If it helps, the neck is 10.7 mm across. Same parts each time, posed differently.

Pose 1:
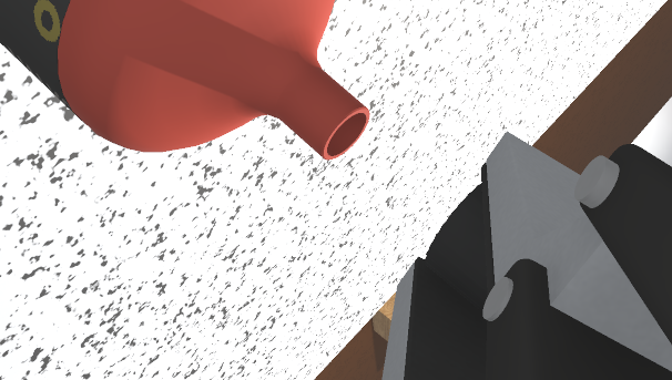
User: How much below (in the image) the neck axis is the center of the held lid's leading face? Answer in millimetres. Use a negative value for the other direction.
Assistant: -2
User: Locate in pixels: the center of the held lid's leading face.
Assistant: [463, 220]
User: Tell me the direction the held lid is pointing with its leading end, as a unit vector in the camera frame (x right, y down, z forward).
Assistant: [-0.76, -0.62, 0.22]

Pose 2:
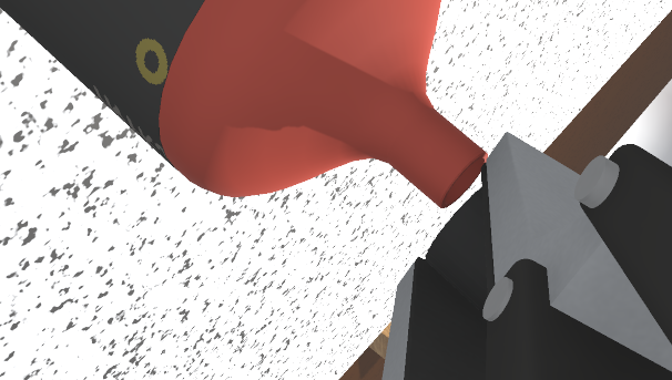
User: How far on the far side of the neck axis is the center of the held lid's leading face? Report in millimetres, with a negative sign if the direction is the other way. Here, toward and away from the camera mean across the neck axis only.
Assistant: 5
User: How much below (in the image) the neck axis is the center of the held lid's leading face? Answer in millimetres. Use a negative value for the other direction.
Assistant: 4
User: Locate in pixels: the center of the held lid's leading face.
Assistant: [465, 218]
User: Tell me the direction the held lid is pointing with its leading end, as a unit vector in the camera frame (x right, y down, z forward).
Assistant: [-0.73, -0.66, 0.17]

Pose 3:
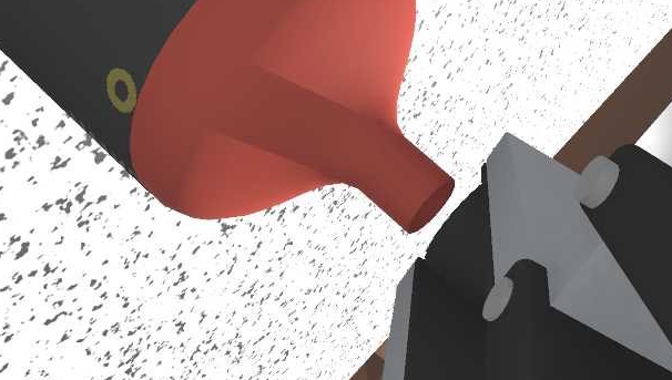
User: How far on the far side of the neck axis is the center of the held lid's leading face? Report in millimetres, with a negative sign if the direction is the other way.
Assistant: 4
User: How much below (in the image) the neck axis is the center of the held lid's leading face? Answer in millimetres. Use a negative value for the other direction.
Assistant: -2
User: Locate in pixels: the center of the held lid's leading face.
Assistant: [464, 219]
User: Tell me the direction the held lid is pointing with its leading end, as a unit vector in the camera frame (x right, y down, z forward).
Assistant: [-0.73, -0.65, 0.21]

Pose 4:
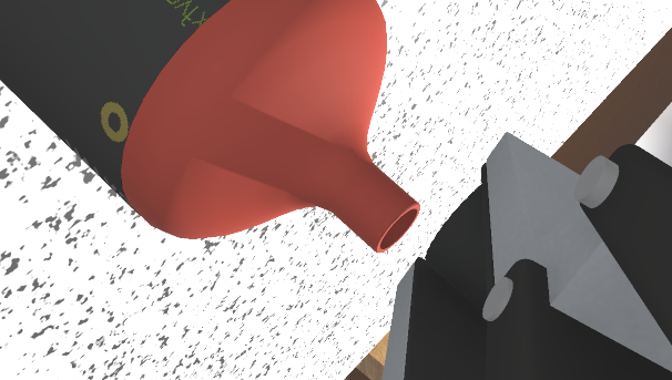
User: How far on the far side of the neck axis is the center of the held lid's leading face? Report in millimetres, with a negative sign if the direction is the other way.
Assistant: -7
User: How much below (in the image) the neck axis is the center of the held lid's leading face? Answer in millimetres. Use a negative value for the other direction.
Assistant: -8
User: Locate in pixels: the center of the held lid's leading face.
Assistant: [464, 219]
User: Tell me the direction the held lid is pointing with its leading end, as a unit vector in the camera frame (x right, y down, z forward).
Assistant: [-0.74, -0.65, 0.20]

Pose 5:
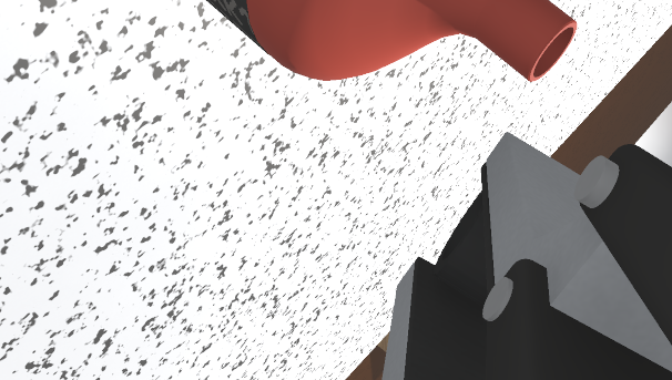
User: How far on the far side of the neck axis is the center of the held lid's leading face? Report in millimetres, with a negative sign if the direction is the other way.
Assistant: 4
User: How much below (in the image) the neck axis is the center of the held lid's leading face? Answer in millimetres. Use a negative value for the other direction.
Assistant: 28
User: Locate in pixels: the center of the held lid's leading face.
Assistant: [464, 225]
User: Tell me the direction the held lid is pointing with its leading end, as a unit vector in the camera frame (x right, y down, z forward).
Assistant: [-0.83, -0.54, -0.12]

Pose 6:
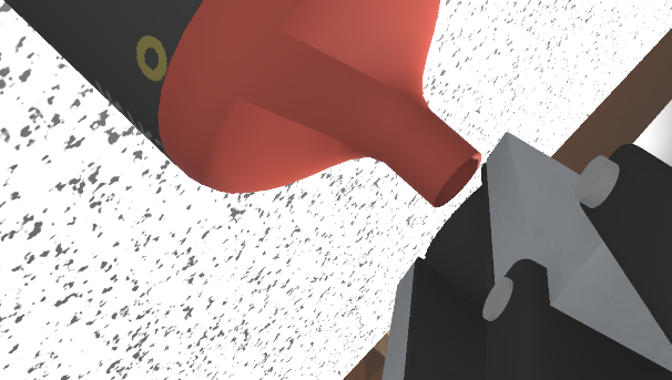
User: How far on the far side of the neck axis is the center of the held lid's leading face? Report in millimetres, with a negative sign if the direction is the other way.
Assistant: 4
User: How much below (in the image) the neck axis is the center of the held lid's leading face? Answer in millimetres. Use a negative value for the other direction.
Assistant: 3
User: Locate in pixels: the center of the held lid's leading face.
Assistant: [465, 217]
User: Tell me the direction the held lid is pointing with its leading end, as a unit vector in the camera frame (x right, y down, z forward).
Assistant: [-0.72, -0.66, 0.19]

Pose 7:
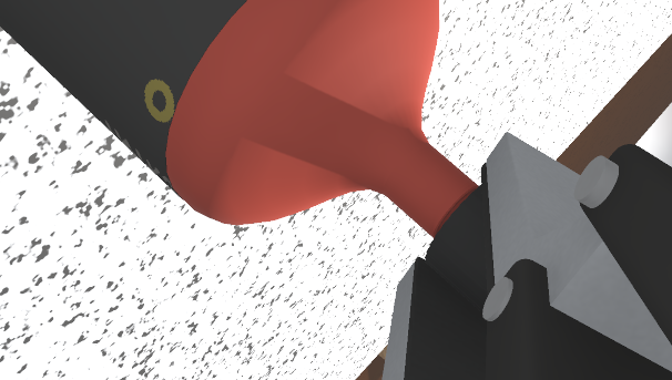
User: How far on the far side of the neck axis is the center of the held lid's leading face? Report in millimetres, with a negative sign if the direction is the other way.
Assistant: 0
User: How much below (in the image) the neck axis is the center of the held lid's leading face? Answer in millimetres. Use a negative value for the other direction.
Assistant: 0
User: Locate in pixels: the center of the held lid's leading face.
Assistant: [464, 219]
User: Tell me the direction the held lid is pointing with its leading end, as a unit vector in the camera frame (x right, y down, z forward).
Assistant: [-0.74, -0.65, 0.20]

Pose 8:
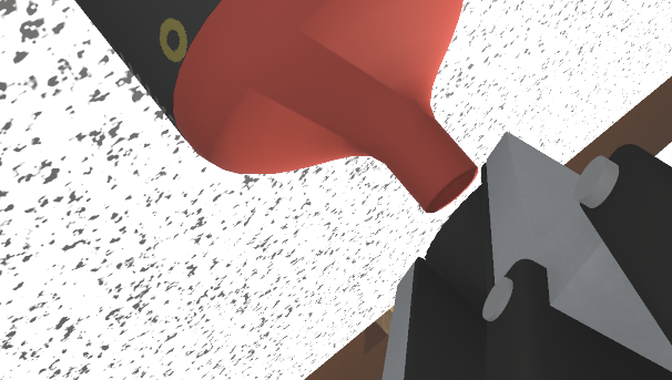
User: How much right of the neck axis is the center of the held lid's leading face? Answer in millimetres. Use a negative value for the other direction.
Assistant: -1
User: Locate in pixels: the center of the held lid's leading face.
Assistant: [464, 219]
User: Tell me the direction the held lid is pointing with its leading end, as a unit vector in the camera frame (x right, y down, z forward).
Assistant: [-0.74, -0.65, 0.20]
